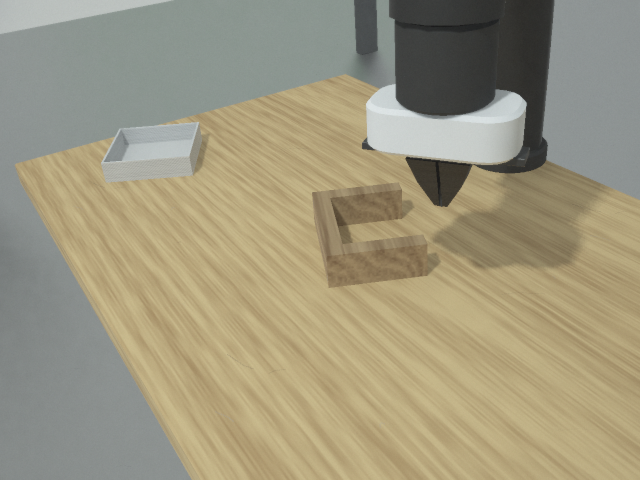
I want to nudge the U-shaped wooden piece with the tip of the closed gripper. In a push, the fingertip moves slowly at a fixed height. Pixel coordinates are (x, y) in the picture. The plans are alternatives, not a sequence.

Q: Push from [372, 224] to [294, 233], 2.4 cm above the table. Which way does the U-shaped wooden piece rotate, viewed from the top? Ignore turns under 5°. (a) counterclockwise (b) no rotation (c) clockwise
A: b

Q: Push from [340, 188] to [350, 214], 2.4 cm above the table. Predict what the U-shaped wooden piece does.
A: It slides along with almost no turn.

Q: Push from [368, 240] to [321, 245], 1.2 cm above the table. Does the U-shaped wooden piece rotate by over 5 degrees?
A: Yes

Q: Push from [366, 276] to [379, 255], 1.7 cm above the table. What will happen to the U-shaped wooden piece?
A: It slides, and turns counterclockwise by about 10° (seen from above).

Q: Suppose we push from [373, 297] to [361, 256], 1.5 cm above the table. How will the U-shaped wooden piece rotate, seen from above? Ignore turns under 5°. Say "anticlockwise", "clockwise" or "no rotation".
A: no rotation

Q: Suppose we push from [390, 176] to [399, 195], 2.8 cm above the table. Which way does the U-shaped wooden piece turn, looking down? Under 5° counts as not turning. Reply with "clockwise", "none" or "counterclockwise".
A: clockwise

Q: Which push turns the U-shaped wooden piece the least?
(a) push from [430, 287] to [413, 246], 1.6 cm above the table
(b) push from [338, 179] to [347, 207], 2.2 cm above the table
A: (b)
